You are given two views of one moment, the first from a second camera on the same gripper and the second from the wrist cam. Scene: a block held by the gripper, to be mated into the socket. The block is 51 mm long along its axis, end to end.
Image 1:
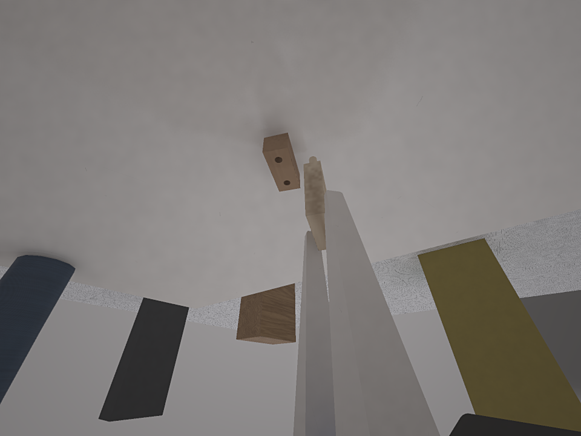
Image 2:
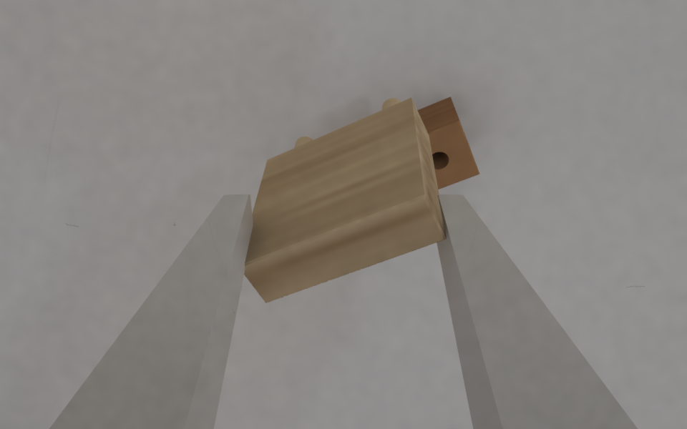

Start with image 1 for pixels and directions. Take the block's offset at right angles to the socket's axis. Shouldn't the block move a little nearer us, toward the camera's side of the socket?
No
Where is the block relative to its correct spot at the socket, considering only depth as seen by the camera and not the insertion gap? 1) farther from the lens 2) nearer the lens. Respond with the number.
2
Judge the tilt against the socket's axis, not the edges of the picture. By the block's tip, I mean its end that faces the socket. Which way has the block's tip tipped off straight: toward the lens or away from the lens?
Away from the lens, by 2°.
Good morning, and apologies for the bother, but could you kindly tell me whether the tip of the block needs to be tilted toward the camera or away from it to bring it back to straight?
Toward
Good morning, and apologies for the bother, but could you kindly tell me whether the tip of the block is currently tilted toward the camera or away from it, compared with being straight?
Away
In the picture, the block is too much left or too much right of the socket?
Too much right
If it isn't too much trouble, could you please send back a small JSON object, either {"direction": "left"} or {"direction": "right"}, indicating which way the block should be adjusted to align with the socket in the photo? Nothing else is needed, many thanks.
{"direction": "left"}
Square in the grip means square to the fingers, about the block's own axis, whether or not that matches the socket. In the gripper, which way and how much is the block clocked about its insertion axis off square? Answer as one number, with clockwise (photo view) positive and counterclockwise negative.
-26°
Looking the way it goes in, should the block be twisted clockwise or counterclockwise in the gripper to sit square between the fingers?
It should be twisted clockwise in the gripper.
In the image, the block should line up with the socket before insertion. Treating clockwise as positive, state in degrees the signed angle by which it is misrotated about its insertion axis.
-2°
